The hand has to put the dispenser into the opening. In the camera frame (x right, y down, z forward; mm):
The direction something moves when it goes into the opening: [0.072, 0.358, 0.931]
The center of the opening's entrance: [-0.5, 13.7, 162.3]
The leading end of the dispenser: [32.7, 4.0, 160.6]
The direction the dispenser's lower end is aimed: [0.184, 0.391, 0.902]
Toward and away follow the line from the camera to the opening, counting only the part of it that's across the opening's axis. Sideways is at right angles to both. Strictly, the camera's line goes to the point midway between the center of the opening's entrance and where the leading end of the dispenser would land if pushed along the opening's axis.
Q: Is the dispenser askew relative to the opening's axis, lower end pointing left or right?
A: right
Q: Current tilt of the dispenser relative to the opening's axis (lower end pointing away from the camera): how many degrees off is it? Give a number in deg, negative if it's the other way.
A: -2
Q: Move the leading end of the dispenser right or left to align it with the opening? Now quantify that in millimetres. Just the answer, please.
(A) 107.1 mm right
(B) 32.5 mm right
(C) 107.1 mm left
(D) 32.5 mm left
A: D
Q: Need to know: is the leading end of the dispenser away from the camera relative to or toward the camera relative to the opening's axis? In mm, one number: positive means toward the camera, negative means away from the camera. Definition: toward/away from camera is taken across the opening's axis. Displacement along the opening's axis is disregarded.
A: -11.8
